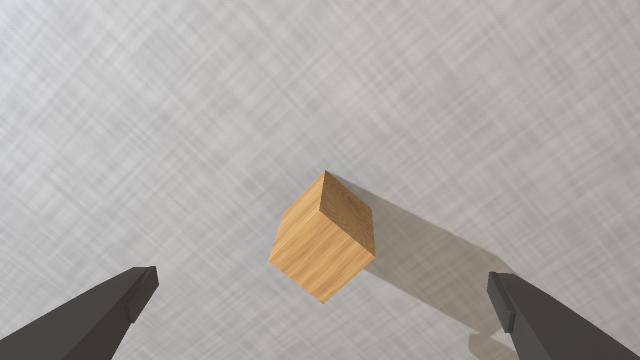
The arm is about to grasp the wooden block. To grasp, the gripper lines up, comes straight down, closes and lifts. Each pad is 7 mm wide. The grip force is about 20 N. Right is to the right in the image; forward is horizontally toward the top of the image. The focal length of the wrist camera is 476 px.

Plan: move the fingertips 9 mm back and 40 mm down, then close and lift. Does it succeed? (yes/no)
yes

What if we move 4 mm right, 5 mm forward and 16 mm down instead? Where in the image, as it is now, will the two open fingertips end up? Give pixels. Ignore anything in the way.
(185, 235) and (488, 239)

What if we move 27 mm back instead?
(168, 345) and (476, 354)

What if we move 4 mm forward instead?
(156, 262) and (489, 268)

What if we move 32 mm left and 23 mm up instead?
(7, 317) and (380, 327)

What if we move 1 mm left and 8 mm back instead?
(158, 297) and (480, 304)

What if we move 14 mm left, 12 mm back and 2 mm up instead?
(117, 309) and (437, 317)

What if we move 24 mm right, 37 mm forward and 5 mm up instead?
(220, 171) and (609, 172)
